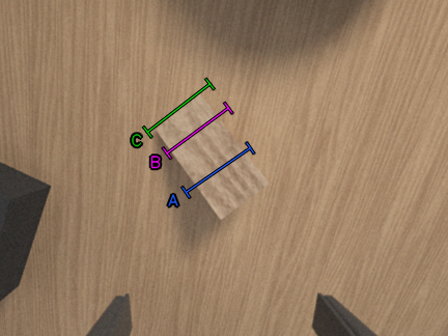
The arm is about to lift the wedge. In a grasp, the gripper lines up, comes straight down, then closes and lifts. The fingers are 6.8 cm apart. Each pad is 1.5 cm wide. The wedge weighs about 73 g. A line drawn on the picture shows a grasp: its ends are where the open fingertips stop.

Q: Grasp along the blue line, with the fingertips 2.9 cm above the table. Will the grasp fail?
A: No.
